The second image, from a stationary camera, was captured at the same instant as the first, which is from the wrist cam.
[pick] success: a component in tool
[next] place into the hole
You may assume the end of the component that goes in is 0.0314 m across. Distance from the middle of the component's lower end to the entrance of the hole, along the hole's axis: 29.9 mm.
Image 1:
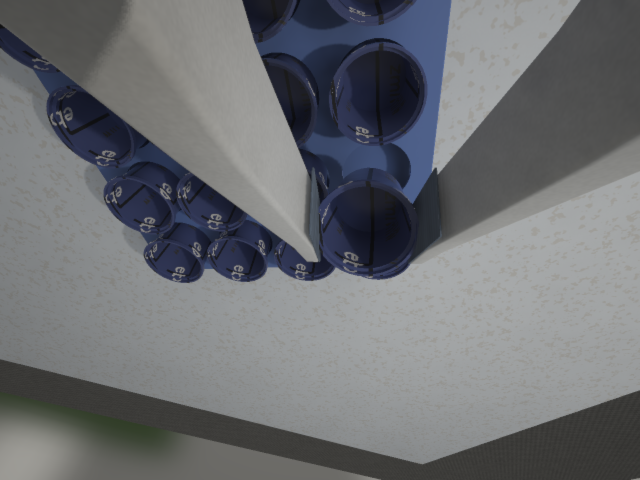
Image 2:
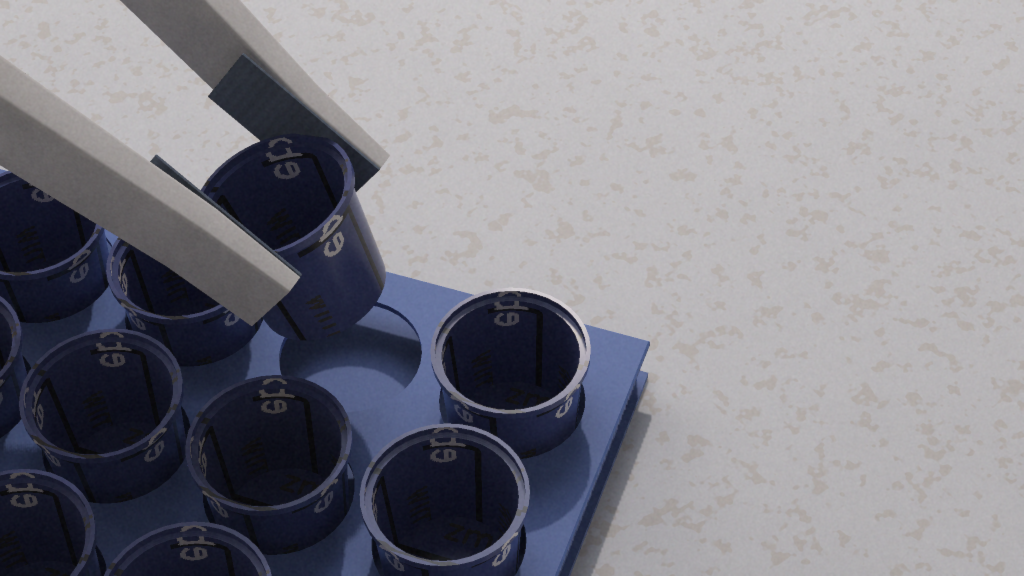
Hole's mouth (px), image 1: (376, 173)
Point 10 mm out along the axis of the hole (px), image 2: (346, 329)
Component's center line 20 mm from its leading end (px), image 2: (293, 232)
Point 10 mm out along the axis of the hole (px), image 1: (377, 182)
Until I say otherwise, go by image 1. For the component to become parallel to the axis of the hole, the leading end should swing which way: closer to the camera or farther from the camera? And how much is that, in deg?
15° closer
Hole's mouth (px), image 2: (350, 354)
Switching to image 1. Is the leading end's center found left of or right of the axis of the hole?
Left
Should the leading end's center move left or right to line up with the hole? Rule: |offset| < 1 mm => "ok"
Right
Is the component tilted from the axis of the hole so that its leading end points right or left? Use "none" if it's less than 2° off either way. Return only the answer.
Right
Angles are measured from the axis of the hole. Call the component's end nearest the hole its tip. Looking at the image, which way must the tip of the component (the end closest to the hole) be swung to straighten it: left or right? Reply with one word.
left
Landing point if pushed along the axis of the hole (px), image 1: (367, 170)
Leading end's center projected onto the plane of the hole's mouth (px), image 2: (335, 366)
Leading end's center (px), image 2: (323, 288)
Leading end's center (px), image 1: (368, 201)
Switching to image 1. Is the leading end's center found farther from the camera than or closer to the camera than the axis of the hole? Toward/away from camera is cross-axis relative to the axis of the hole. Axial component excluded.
Closer
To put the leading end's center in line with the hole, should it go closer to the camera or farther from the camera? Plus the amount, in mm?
2.3 mm farther
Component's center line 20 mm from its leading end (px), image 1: (366, 218)
